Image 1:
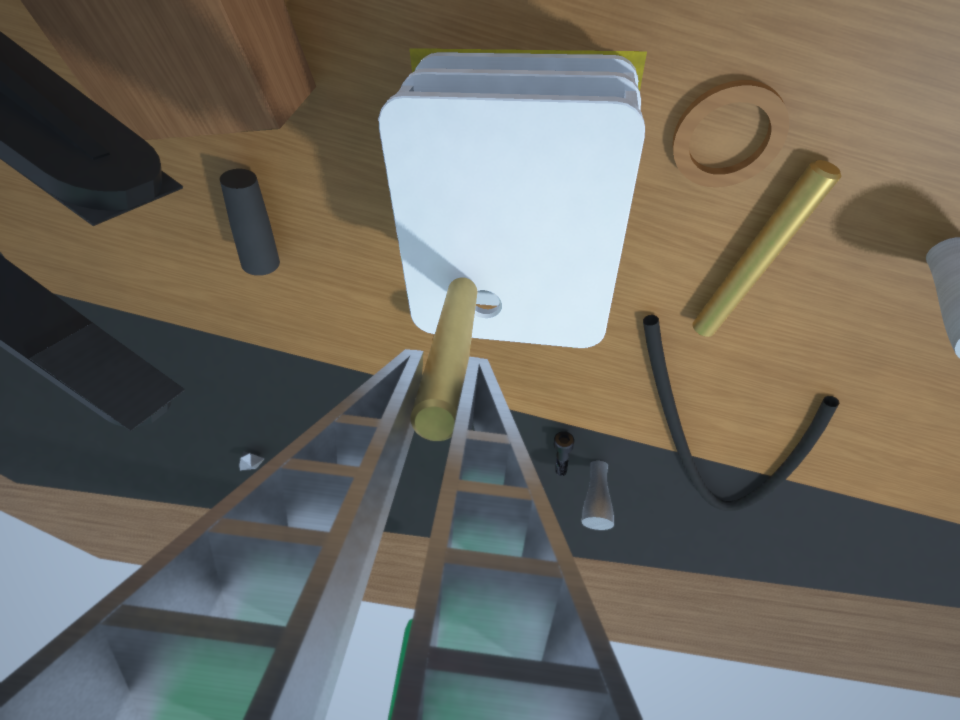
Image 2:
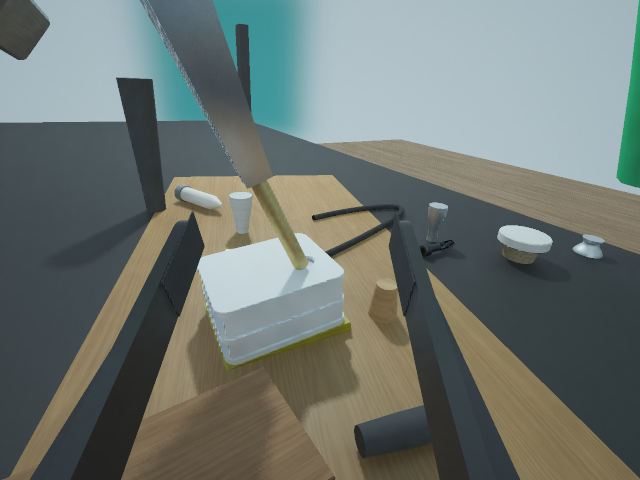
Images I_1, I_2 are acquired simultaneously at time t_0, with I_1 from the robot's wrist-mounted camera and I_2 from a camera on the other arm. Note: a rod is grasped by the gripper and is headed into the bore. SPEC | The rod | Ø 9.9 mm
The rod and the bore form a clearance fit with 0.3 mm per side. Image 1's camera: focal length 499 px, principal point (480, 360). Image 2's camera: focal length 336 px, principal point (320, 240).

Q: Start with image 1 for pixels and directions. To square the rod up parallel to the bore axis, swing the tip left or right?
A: Right

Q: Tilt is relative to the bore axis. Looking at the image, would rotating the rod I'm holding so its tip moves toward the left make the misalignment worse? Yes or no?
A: Yes

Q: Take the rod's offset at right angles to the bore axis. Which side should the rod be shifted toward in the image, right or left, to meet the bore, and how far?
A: Right, 8 mm

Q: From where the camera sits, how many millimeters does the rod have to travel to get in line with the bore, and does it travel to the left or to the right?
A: 8 mm, to the right

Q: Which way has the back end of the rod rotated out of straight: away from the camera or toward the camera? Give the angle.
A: Toward the camera, 20°

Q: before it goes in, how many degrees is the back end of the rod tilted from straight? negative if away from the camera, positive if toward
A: +20°

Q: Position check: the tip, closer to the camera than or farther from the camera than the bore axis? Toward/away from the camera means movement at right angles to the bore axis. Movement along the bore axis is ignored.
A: Closer

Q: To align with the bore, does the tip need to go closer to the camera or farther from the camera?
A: Farther
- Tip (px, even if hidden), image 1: (462, 290)
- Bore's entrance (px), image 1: (483, 304)
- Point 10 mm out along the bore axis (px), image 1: (478, 323)
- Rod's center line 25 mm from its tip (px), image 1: (456, 319)
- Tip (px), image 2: (301, 266)
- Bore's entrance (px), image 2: (306, 260)
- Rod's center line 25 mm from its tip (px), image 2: (285, 234)
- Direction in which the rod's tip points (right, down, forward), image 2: [0.37, 0.81, 0.46]
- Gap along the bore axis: 1 mm
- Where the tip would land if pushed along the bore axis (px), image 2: (302, 268)
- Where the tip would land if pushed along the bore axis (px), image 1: (463, 288)
